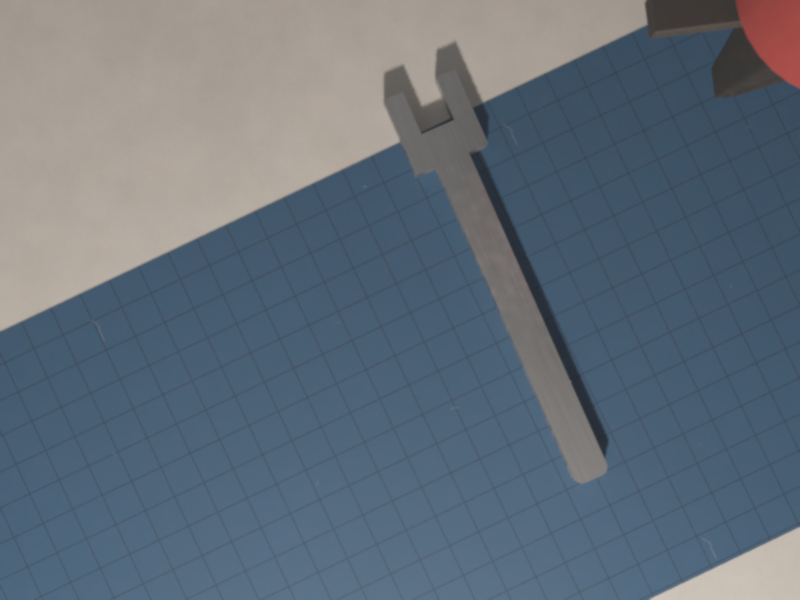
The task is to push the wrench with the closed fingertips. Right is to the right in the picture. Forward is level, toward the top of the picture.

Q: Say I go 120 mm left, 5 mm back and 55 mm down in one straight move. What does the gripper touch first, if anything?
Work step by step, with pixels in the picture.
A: Path of the gripper's tip: [724, 82] to [405, 124]
Height above the table: 75 mm to 20 mm
Nothing is in the way.
Answer: Nothing
